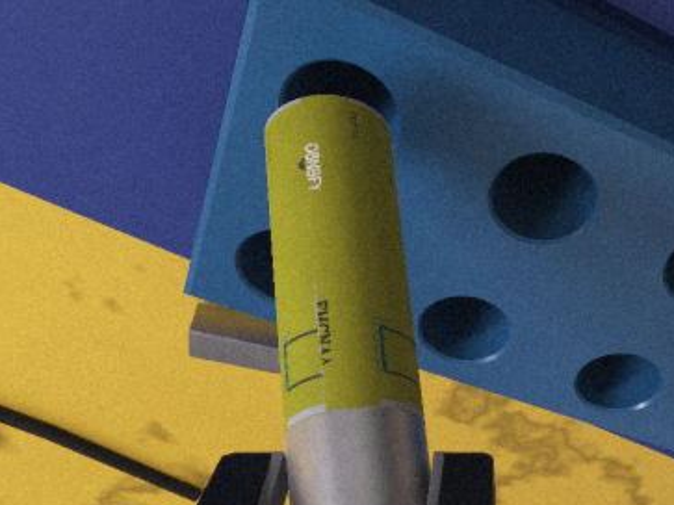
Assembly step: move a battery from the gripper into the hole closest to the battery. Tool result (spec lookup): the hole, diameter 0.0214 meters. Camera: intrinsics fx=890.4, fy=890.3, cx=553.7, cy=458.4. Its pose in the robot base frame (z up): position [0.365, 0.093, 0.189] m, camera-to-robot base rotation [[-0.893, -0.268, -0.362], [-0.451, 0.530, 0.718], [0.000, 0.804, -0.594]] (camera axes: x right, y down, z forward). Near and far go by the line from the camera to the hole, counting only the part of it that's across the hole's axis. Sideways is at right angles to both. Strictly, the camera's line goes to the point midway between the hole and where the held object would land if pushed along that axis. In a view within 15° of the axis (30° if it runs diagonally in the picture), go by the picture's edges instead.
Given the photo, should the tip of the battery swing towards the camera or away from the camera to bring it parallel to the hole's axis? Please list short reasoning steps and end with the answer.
If it were straight, the battery would be seen about 36° from end-on
It's seen about 51° from end-on
Its rear end leans 51 - 36 = 15° away from the camera, so its tip points towards the camera
=> Away
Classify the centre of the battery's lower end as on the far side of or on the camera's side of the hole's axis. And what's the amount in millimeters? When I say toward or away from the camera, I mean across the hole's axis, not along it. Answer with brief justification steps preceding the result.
Tip at (328, 136), hole at (341, 117)
Gap along the axis ≈ 15.2 mm
Pushed straight in, it lands at (341, 86)
Its miss has a component of 28.5 px towards the camera
Scale that way ≈ 4.73 px/mm
Offset = 28.5 / 4.73 = 6.0 mm
=> 6.0 mm to the camera's side
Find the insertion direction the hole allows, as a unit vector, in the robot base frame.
[0.00, 0.00, -1.00]
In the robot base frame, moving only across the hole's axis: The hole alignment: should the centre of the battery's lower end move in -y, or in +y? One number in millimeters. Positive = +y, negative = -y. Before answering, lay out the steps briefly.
Move right ≈ 1.4 mm, along [-1.00, -0.07, 0.00]
Move away from the camera ≈ 6.0 mm, along [-0.07, 1.00, 0.00]
y: 1.4 × -0.07 + 6.0 × 1.0 = 5.9 mm
=> 5.9
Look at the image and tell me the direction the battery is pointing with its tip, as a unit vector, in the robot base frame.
[0.28, -0.21, -0.94]
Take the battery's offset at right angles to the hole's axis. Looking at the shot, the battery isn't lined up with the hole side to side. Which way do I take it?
Right
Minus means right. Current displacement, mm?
1.4 mm
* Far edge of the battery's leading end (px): (315, 173)
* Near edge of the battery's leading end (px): (343, 94)
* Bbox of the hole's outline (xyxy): [283, 62, 399, 166]
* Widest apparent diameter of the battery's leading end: 126 px
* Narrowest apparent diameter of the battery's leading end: 81 px
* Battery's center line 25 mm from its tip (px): (340, 263)
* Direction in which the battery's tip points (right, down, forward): [-0.15, -0.94, 0.30]
